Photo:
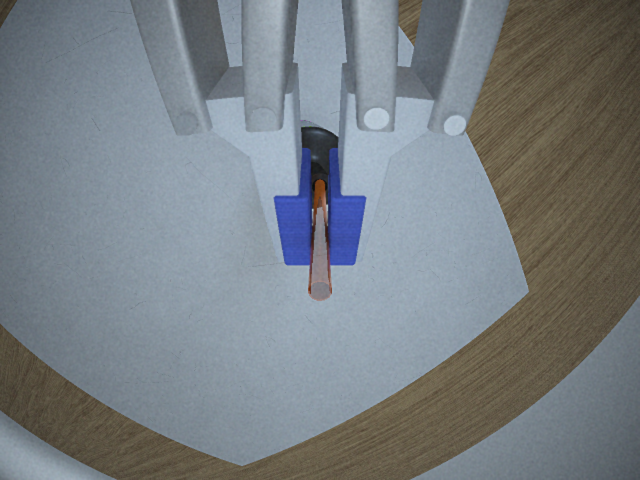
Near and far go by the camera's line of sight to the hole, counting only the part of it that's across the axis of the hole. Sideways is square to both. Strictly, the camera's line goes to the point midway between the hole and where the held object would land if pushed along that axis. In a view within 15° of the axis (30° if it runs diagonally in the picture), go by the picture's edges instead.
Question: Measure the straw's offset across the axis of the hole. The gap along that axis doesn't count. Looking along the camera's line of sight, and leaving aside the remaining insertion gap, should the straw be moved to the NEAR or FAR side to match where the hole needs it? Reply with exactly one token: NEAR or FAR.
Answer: FAR
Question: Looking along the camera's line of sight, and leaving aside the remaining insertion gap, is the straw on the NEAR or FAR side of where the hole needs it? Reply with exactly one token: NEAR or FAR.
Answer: NEAR
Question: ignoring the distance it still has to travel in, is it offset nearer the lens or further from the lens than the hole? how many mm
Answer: nearer the lens, 1 mm
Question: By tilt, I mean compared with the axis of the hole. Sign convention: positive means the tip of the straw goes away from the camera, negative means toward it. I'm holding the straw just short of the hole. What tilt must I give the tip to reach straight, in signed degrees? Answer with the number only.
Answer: -7
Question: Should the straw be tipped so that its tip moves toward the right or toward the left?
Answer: Its tip should move toward the left.
